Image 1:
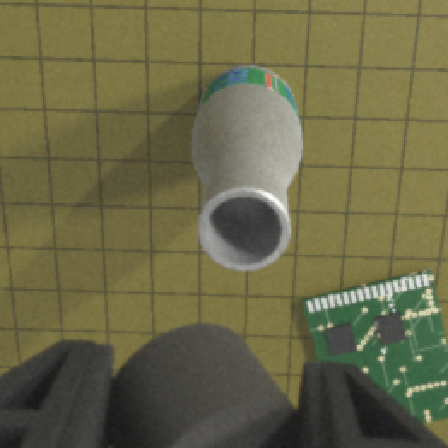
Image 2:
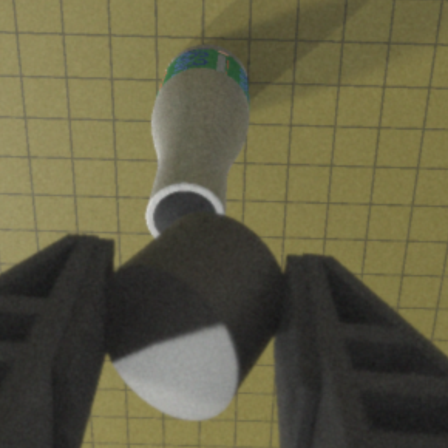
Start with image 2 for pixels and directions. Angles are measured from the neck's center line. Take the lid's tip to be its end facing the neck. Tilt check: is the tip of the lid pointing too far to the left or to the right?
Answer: right
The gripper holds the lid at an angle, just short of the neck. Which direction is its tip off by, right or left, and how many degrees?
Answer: Right, 28 degrees
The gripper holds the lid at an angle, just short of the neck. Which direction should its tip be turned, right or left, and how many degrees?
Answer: Left, 28 degrees
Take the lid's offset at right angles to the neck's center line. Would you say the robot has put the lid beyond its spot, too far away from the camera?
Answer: No
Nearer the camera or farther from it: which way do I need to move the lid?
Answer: Farther from it.
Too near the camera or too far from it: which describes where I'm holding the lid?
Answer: Too near the camera.
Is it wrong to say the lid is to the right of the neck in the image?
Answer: No
